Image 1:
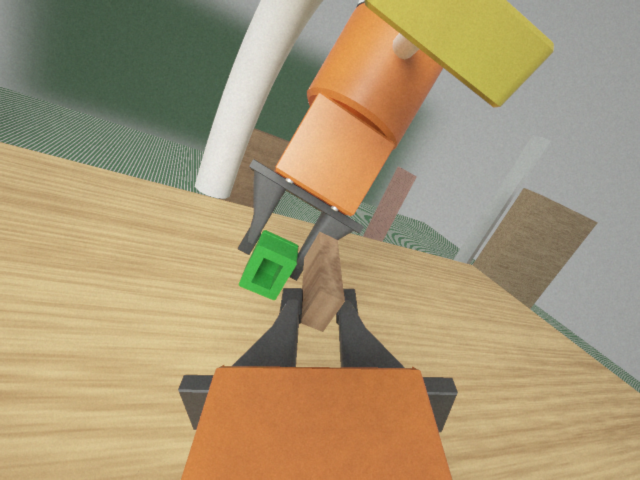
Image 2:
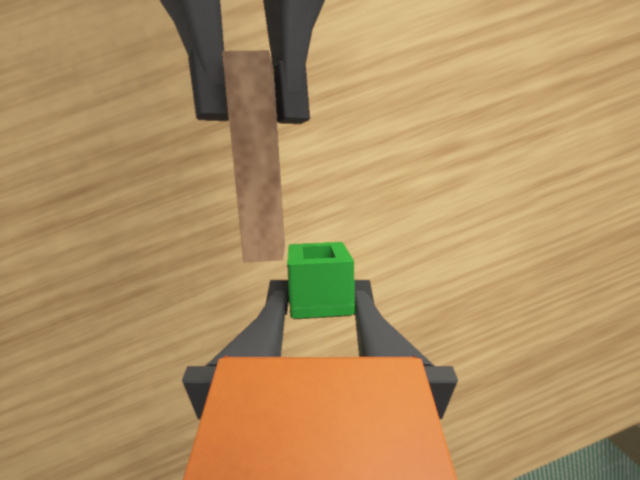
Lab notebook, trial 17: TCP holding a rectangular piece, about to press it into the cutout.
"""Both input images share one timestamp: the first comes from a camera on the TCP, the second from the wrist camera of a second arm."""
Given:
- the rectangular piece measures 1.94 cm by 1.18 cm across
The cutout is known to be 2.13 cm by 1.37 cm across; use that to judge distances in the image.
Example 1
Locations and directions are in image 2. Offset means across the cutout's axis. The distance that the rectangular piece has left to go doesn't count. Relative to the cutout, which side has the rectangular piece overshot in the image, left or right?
Left
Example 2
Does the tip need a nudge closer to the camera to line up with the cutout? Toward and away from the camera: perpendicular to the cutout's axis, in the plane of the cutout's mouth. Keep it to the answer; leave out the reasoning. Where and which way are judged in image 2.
no
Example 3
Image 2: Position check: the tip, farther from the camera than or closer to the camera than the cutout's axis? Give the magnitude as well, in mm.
38.3 mm closer
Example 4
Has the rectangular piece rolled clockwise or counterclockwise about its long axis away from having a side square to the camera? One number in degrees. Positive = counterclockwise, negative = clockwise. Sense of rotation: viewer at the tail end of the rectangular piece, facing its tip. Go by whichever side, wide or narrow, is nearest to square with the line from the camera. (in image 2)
-6
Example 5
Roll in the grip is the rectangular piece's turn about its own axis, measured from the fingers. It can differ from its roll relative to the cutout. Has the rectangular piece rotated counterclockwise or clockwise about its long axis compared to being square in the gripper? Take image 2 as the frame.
clockwise
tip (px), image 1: (320, 249)
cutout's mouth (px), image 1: (266, 274)
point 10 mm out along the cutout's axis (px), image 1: (264, 283)
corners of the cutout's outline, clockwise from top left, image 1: (263, 257), (283, 266), (269, 290), (250, 282)
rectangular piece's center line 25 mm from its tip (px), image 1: (321, 272)
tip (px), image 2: (266, 252)
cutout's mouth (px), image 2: (318, 251)
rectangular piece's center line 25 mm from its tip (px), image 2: (259, 174)
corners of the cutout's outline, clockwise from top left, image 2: (302, 246), (330, 245), (336, 257), (303, 259)
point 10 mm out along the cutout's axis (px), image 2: (317, 230)
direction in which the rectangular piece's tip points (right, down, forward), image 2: [0.04, 0.97, 0.23]
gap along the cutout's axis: 11.1 mm
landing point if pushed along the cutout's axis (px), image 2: (268, 285)
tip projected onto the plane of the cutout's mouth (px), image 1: (320, 240)
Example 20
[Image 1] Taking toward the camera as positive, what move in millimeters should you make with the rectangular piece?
-30.5 mm
